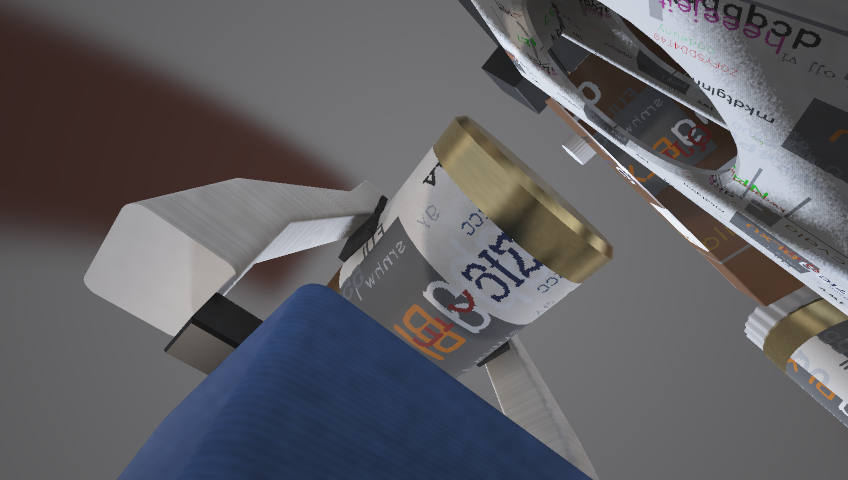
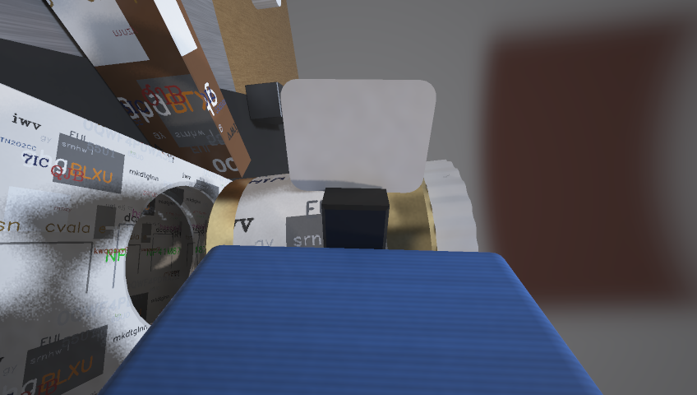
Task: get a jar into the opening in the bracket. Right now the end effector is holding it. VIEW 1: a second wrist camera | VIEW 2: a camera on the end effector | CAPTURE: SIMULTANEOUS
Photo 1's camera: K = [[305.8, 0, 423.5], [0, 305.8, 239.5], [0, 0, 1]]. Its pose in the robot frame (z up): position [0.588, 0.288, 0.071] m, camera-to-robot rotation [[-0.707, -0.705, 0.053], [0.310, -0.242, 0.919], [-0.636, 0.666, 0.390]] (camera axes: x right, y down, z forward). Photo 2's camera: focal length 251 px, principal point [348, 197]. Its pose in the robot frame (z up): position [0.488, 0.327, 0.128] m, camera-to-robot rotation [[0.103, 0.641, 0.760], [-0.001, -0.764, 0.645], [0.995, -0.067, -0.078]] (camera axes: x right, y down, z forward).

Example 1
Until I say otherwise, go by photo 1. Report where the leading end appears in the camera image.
[537, 178]
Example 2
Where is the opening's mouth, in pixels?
[607, 92]
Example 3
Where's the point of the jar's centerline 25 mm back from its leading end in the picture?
[478, 238]
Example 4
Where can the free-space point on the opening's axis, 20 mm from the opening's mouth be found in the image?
[544, 154]
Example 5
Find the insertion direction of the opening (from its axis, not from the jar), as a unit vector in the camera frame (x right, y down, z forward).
[0.64, -0.67, -0.39]
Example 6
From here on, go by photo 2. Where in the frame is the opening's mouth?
[193, 253]
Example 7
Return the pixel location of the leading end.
[245, 244]
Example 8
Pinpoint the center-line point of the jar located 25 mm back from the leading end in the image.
[299, 239]
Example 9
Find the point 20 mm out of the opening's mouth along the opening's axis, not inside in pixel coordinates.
[235, 251]
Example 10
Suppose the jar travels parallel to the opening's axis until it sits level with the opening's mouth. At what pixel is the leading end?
[190, 247]
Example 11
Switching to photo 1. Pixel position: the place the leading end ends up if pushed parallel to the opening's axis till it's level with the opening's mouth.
[616, 102]
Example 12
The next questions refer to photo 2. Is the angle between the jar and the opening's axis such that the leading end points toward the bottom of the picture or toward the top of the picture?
down
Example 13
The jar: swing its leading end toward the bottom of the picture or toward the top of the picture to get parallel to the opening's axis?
up
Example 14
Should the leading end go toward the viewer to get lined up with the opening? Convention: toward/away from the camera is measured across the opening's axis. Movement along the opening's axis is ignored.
no
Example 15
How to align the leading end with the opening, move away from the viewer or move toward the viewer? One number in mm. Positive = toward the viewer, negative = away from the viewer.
-2.4
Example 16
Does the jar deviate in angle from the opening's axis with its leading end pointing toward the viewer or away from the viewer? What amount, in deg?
1° away
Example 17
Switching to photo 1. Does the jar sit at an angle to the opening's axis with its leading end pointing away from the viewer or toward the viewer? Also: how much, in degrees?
1° toward
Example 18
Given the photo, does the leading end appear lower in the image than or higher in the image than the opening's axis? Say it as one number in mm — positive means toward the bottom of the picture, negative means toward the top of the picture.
3.4
